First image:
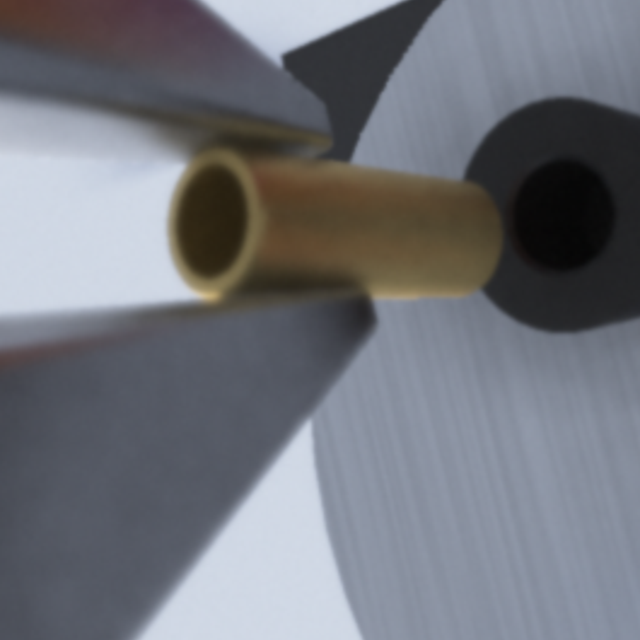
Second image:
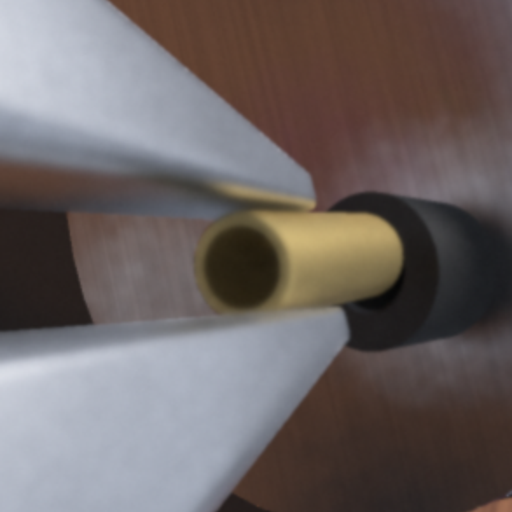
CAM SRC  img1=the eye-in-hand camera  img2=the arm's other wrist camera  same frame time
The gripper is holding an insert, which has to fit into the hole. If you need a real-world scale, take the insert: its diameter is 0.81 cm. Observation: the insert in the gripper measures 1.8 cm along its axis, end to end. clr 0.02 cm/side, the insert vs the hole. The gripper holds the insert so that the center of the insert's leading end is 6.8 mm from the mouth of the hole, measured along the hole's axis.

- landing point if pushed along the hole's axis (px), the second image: [403, 256]
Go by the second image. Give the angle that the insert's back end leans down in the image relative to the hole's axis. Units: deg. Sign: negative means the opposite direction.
3.5
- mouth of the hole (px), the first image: [559, 215]
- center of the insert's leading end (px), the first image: [456, 238]
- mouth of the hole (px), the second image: [368, 271]
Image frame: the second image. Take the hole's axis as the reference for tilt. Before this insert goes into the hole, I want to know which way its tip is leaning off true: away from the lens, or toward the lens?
Away from the lens
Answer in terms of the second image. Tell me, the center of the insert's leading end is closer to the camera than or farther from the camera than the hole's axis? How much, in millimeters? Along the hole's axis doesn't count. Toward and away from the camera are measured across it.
closer, 4 mm
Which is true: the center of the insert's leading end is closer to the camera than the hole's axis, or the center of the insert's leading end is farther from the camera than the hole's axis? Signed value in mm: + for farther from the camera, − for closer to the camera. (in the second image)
-4
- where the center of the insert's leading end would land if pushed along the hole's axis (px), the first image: [507, 237]
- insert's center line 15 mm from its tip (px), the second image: [269, 265]
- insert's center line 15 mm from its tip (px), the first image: [266, 225]
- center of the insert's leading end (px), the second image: [363, 255]
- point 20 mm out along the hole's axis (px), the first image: [388, 210]
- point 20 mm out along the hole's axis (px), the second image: [217, 274]
